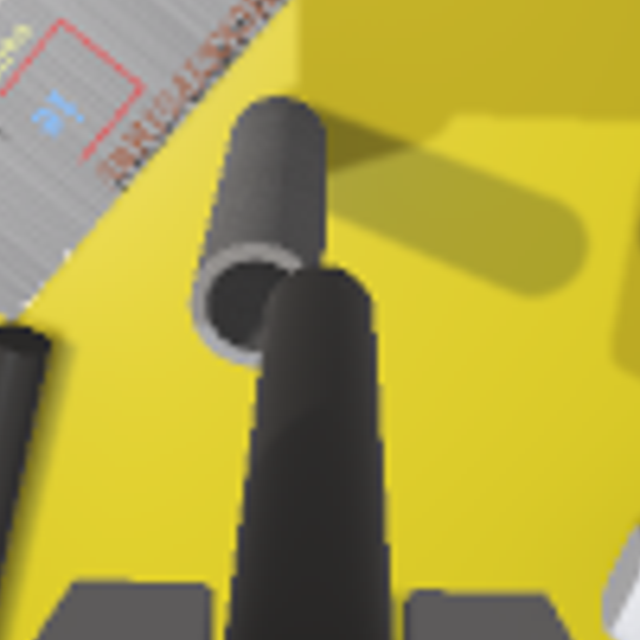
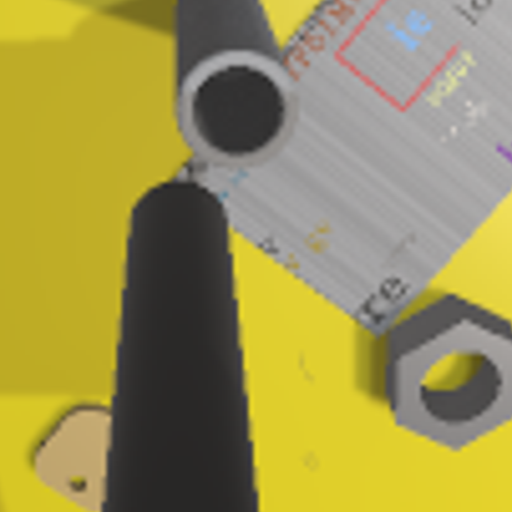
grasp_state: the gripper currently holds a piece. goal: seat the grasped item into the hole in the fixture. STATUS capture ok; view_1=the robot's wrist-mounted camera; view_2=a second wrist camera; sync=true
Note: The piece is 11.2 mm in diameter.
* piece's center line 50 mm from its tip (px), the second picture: (180, 485)
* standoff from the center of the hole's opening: 20 mm
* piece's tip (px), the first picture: (320, 315)
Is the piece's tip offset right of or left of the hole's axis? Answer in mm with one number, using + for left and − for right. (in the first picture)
-7
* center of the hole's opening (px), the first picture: (256, 307)
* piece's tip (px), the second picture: (178, 226)
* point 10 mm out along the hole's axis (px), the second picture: (241, 133)
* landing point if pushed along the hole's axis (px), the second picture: (178, 169)
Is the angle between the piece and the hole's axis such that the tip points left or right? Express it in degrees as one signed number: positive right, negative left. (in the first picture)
0
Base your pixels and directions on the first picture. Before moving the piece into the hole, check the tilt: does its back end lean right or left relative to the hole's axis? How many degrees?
0°
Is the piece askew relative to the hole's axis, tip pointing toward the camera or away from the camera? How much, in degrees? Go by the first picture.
away, 2°
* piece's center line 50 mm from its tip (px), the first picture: (312, 559)
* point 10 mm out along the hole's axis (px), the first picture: (251, 341)
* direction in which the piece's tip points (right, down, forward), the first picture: [0.01, -0.32, 0.95]
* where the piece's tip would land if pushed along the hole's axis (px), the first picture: (322, 247)
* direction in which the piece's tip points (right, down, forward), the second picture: [0.03, -0.23, 0.97]
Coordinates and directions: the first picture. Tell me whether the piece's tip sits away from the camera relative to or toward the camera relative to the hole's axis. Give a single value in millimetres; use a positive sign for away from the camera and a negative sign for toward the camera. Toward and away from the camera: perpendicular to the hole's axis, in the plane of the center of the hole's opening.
-8
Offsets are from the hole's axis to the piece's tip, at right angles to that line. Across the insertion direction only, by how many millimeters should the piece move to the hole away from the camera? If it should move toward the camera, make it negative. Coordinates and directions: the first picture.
+8 mm
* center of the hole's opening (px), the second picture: (237, 111)
